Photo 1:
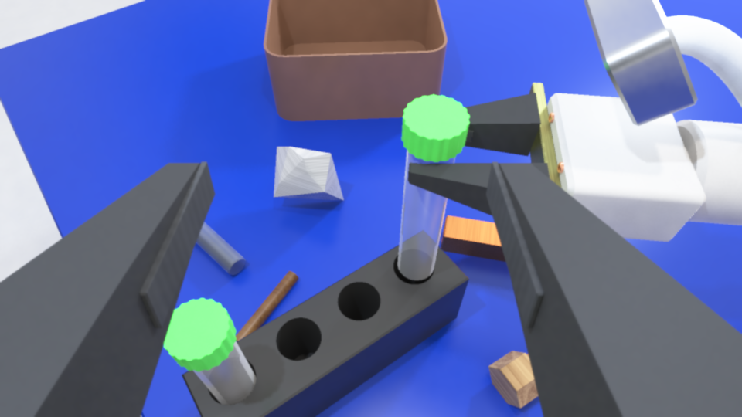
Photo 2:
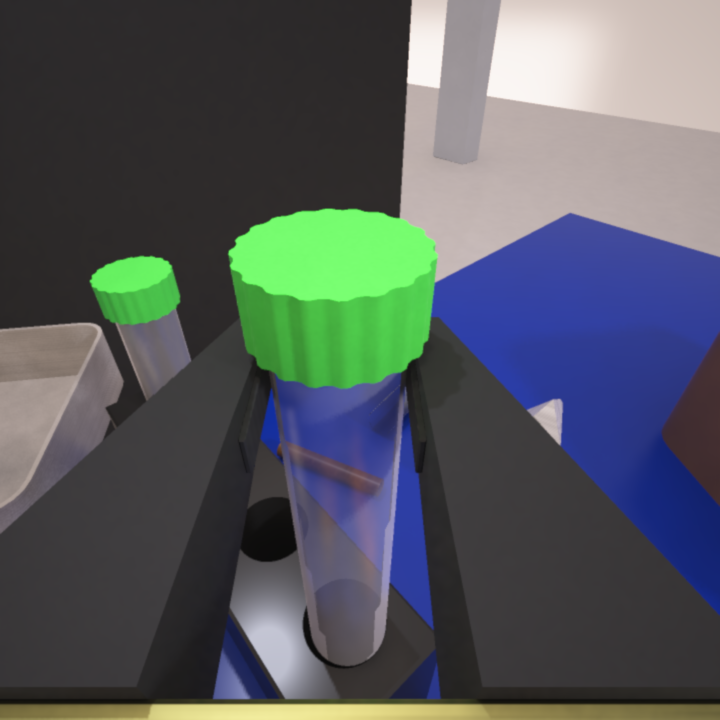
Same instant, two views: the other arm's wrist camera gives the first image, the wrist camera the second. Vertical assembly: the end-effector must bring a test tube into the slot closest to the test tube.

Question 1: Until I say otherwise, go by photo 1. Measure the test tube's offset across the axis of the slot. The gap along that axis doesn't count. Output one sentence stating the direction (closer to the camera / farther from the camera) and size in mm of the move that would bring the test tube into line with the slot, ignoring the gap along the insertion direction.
Move it 1.3 mm closer to the camera.
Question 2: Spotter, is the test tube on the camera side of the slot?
No
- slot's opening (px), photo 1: (413, 266)
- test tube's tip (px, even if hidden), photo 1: (415, 265)
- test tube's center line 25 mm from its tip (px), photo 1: (418, 245)
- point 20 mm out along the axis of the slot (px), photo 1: (415, 250)
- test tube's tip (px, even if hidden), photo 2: (348, 624)
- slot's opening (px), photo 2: (344, 620)
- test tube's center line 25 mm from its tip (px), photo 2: (346, 589)
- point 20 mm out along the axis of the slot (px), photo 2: (343, 593)
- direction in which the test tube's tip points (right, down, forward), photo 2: [0.00, 0.78, 0.63]
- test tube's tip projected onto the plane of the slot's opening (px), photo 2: (348, 624)
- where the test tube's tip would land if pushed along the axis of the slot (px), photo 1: (415, 265)
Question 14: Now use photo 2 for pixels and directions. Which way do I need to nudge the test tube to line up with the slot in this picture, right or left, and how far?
Left, 1.1 mm
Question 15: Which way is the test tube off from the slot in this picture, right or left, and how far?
Right, 1.1 mm
